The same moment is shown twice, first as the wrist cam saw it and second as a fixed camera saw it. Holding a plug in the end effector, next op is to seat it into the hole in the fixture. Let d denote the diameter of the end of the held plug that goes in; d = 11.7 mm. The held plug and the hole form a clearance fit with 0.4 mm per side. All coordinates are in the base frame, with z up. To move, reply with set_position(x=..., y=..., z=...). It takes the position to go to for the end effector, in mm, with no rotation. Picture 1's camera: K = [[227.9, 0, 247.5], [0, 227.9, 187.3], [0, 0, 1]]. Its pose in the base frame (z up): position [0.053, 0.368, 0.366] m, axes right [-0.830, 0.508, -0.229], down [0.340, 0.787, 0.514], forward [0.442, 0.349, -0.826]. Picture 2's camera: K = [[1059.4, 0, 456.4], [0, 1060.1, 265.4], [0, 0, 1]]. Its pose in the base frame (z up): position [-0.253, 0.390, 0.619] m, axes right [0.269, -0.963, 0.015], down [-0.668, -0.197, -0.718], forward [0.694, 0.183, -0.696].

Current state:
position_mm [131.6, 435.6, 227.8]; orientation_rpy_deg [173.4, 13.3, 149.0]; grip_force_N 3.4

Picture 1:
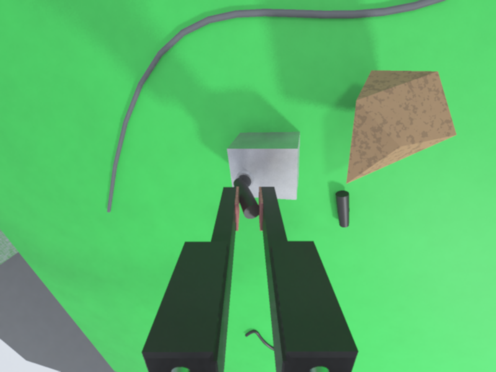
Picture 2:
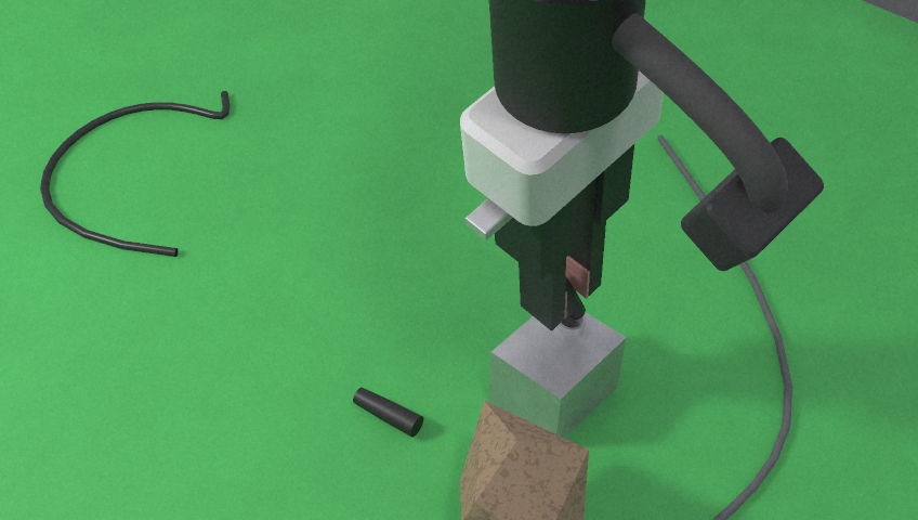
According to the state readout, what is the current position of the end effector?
[131.6, 435.6, 227.8]

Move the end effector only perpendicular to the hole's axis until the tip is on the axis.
set_position(x=128.8, y=437.6, z=227.8)

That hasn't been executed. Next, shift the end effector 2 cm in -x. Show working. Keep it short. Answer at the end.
Now at [131.6, 435.6, 227.8]
Move by [-20.0, 0.0, 0.0]
x: 131.6 - 20.0 = 111.6
y: 435.6 + 0.0 = 435.6
z: 227.8 + 0.0 = 227.8
Final answer: set_position(x=111.6, y=435.6, z=227.8)
